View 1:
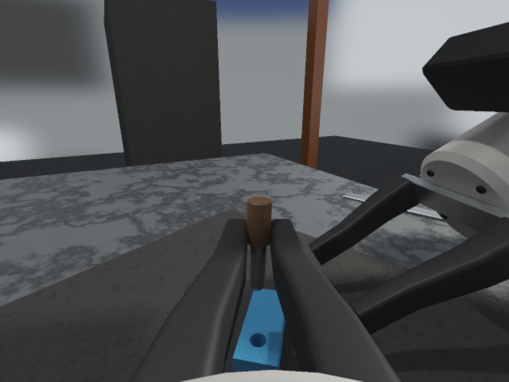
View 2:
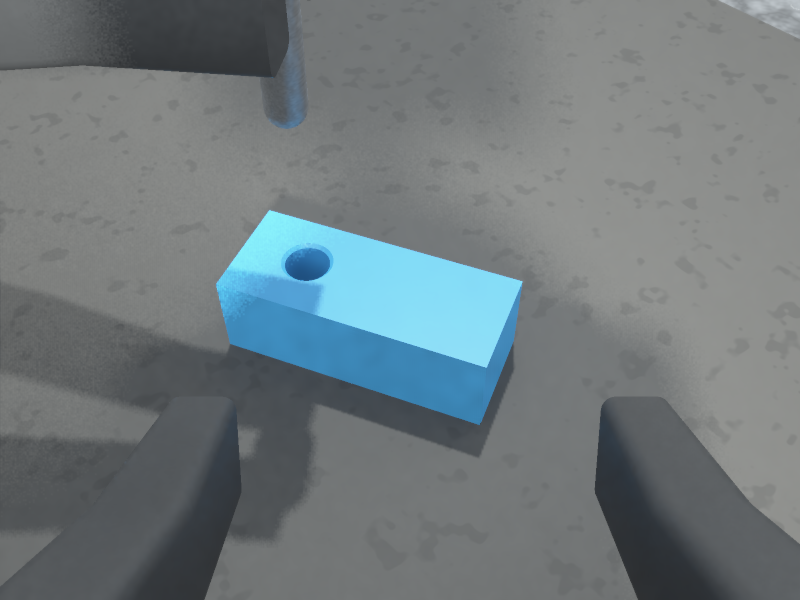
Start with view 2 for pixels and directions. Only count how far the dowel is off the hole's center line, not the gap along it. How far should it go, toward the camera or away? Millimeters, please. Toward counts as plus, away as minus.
+0.8 mm
